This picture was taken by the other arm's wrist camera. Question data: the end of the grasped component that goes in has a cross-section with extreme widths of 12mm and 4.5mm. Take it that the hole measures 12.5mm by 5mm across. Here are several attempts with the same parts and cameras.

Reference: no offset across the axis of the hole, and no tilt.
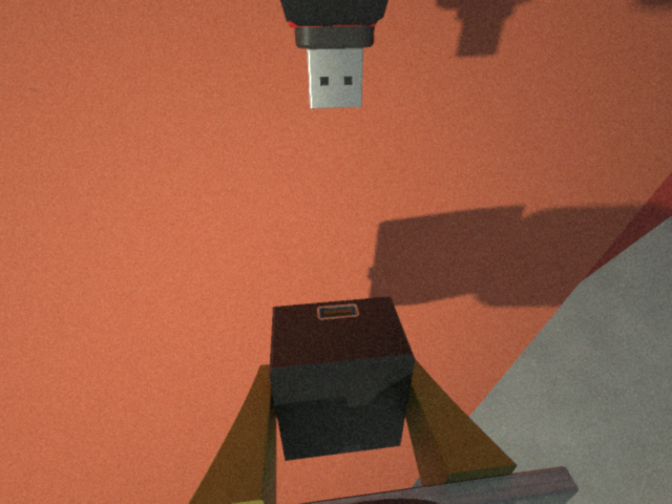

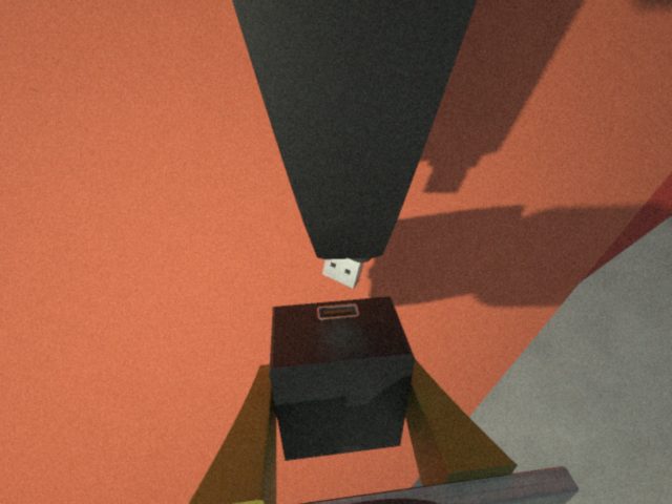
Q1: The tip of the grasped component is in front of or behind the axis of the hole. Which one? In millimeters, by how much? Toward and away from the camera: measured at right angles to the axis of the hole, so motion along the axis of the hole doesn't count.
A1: Behind, 5.0 mm
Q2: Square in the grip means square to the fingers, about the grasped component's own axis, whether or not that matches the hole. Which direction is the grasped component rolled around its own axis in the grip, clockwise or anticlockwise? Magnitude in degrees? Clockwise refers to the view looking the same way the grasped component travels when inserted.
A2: Clockwise, 29.7°
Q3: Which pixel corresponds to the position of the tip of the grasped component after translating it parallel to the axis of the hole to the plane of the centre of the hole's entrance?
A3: [340, 301]

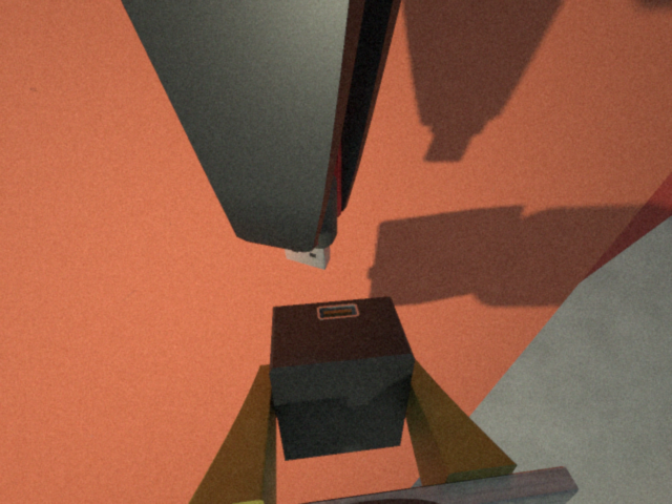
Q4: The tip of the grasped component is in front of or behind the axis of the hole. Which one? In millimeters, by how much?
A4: In front, 5.0 mm
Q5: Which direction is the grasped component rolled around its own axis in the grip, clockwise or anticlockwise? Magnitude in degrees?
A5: Anticlockwise, 1.2°
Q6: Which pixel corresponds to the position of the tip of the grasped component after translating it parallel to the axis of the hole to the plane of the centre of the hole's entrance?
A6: [312, 323]

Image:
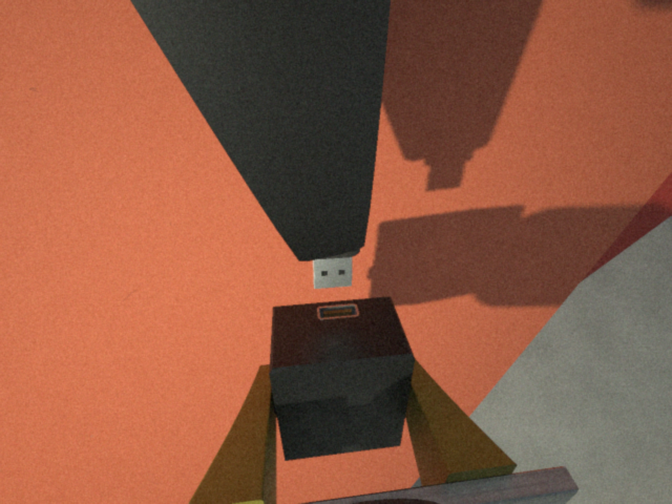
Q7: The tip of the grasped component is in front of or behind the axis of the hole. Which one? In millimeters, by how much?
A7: In front, 0.2 mm
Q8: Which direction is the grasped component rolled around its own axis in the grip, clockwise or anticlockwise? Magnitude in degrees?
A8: 0.0°
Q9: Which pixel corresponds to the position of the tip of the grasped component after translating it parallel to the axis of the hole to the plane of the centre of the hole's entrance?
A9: [333, 311]

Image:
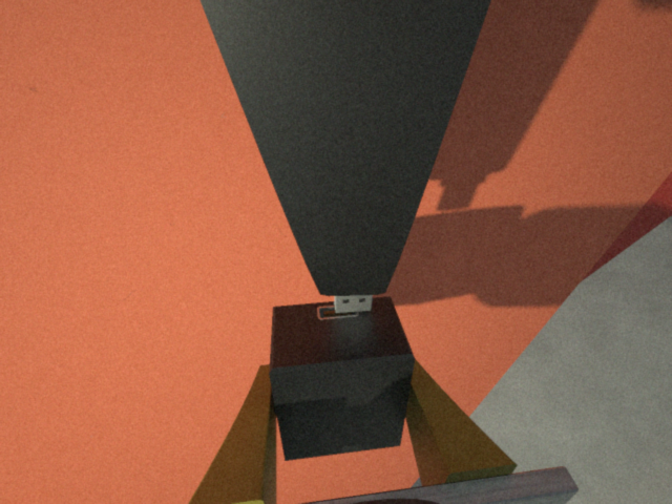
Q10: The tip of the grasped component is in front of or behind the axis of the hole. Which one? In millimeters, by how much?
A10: Behind, 0.9 mm
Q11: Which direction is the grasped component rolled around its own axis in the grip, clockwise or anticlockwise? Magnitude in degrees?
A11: Anticlockwise, 6.0°
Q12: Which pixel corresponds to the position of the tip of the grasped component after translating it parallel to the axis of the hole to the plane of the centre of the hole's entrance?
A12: [352, 309]

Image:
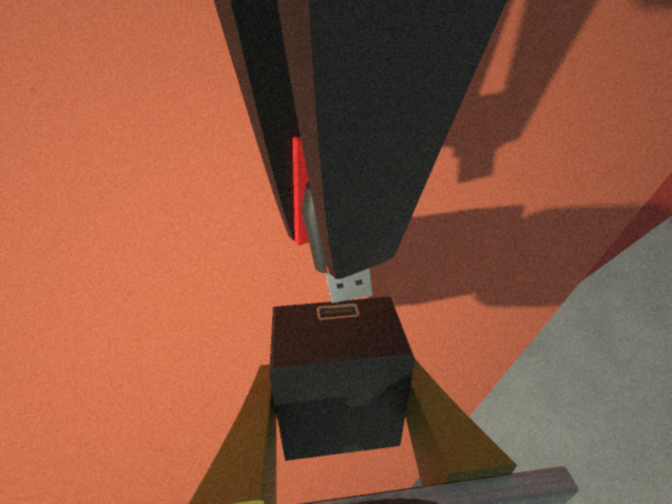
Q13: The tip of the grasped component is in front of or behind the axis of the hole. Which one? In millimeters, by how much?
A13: In front, 9.5 mm
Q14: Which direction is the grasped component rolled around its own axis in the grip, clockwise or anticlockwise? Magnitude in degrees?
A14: Clockwise, 29.2°
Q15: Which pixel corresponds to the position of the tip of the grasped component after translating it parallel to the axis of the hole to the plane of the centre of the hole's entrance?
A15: [350, 332]

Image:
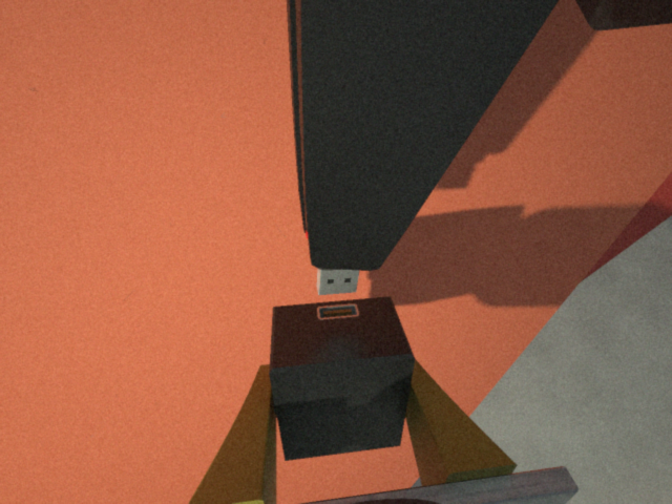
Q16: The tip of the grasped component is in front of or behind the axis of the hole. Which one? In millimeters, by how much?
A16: In front, 2.7 mm
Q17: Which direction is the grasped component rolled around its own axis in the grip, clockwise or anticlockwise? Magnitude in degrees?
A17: Anticlockwise, 0.2°
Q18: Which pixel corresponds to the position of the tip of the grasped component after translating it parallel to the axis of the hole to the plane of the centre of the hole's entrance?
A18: [336, 317]

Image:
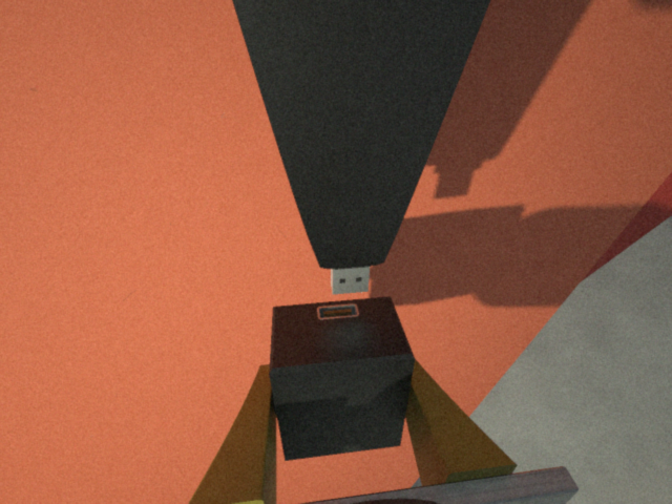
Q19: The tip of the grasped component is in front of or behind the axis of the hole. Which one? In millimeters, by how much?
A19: Behind, 2.5 mm
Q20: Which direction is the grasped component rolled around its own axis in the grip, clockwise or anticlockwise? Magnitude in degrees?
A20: 0.0°
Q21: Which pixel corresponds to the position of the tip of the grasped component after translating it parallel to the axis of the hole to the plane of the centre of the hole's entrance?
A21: [349, 306]
